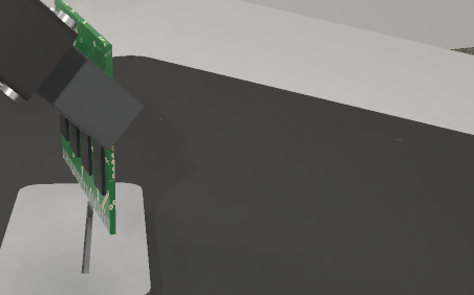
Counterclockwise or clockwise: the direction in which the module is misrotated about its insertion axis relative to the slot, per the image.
counterclockwise
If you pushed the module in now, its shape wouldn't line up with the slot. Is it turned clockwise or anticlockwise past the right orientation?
It's turned anticlockwise past it.
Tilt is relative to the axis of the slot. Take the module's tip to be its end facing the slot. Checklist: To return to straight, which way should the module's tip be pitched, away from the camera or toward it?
The tip should be pitched 5° toward the camera.
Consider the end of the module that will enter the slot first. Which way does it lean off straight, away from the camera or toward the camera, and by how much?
Away from the camera, 5°
